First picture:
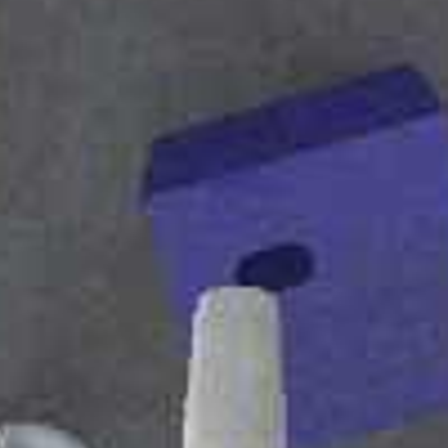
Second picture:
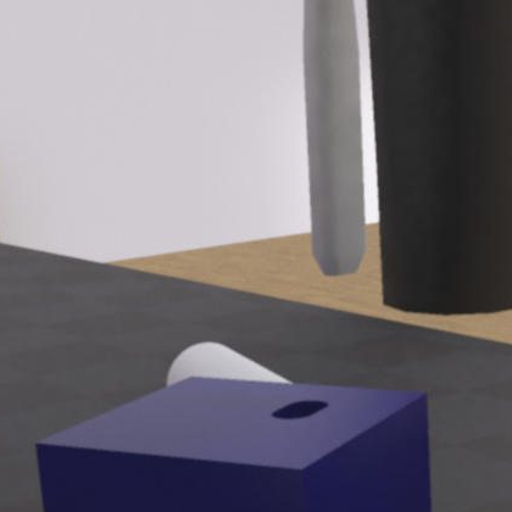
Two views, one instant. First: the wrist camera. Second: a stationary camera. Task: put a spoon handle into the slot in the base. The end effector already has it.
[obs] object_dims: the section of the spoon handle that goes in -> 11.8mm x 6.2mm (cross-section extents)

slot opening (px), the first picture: x=274, y=270
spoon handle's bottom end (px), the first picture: x=237, y=297
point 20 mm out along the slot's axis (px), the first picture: x=280, y=320
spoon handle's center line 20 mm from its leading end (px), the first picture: x=236, y=361
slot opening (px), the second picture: x=300, y=409
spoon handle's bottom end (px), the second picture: x=340, y=273
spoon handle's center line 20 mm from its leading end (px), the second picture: x=335, y=163
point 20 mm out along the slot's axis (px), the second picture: x=293, y=305
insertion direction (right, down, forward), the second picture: [0.05, 0.96, 0.28]
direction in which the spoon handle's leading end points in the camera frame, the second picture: [0.03, 0.96, 0.26]
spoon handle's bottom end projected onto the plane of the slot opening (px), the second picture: x=347, y=406
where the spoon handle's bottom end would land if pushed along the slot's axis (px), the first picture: x=236, y=235

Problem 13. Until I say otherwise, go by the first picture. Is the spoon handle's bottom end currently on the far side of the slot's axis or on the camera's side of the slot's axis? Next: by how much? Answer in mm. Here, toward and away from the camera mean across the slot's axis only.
6.7 mm to the camera's side

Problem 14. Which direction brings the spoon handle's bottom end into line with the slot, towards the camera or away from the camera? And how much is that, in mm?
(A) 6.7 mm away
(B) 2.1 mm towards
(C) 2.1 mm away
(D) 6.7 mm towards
A

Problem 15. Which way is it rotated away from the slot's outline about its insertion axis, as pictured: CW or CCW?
CW

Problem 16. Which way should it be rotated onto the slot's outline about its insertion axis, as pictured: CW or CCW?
CCW

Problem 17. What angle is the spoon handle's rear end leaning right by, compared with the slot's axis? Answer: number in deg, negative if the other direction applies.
-1

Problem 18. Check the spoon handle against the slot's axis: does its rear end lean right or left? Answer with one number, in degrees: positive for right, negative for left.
-1
